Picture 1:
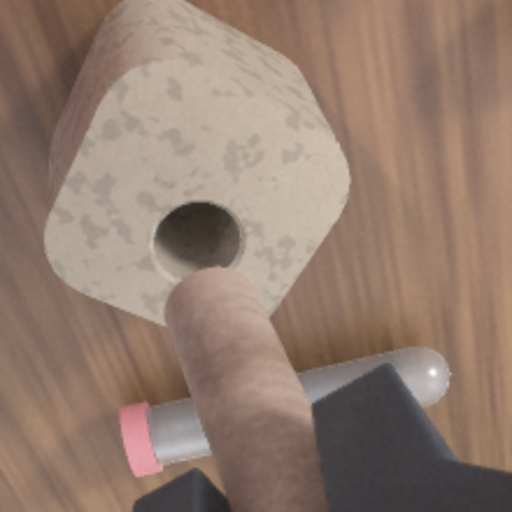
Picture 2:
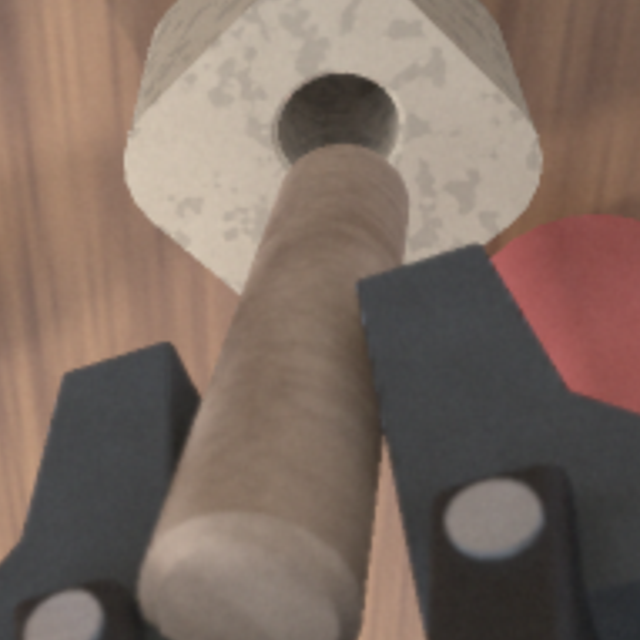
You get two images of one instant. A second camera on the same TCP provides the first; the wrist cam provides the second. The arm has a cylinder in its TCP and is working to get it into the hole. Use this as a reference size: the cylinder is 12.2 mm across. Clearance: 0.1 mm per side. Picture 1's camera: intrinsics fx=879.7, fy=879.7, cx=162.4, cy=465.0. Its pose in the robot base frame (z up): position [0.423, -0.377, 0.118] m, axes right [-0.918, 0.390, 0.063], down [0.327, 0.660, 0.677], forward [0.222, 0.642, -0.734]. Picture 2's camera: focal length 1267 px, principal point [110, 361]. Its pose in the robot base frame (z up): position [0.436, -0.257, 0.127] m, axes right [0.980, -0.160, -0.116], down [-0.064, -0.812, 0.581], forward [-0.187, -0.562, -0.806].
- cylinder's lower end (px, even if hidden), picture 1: [207, 301]
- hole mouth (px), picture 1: [197, 245]
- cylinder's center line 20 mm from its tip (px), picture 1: [250, 404]
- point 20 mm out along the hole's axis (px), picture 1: [212, 323]
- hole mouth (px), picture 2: [338, 132]
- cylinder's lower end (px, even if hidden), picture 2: [343, 202]
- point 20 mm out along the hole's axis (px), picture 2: [344, 228]
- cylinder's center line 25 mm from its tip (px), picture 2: [315, 320]
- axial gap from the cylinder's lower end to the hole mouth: 15.0 mm
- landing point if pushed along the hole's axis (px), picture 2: [338, 132]
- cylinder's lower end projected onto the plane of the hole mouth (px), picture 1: [197, 244]

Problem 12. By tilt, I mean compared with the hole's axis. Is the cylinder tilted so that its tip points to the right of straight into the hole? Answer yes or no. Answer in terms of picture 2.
yes

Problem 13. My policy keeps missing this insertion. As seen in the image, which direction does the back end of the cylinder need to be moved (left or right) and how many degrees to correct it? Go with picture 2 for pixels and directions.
Right, 6 degrees

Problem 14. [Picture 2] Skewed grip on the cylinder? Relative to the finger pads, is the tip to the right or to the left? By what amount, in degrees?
7° right

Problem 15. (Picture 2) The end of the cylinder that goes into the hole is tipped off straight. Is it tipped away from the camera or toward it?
away

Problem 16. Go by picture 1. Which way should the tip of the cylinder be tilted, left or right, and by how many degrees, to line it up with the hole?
Right, 8 degrees

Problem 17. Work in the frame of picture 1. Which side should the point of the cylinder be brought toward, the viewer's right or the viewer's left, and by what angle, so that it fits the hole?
The viewer's right, 8°
